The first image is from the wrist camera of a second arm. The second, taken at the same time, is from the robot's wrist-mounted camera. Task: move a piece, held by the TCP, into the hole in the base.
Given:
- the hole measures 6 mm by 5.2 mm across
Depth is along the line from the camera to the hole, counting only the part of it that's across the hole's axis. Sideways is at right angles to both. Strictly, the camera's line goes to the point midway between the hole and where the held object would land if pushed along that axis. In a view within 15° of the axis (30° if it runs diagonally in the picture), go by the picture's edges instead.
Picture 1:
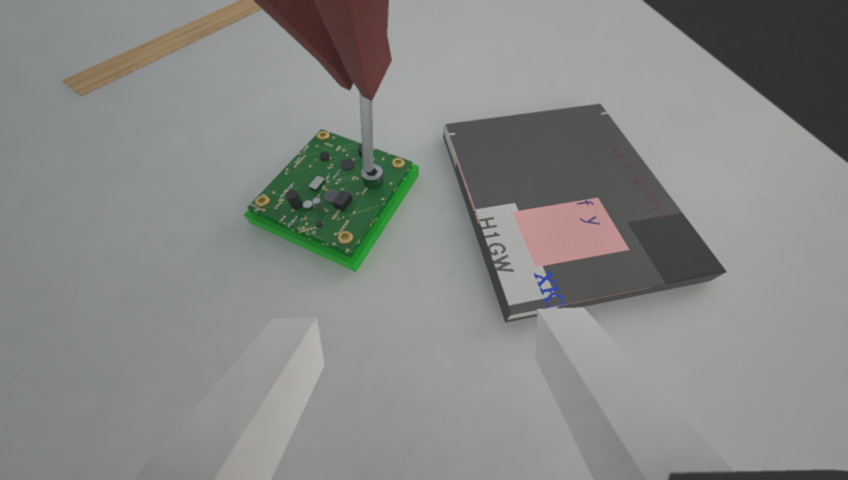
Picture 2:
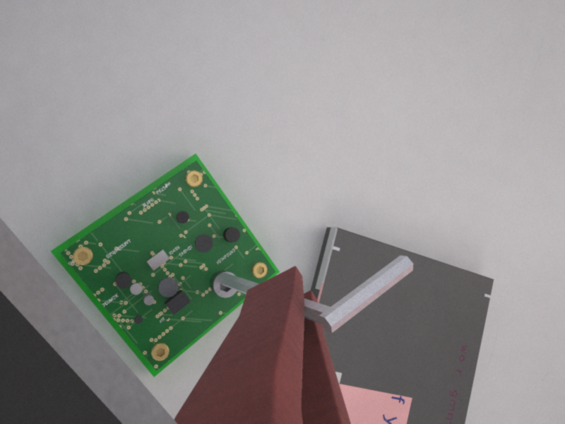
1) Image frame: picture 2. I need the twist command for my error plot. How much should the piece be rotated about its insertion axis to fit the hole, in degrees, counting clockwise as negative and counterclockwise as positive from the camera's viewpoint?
8°
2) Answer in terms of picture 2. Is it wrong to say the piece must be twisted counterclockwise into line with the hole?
No
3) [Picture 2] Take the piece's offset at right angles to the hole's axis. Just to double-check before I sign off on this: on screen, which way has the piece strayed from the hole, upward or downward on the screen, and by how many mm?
Upward, 1.7 mm
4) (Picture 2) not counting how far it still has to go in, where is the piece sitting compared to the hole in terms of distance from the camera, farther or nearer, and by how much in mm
nearer, 1.8 mm
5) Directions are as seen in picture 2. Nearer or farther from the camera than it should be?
nearer
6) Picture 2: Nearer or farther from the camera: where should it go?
farther
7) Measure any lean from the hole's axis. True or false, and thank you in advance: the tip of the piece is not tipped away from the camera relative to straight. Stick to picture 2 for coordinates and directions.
True
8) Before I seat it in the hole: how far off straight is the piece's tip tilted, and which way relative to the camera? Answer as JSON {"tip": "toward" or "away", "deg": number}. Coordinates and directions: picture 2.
{"tip": "toward", "deg": 6}
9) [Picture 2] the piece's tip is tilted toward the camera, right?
yes
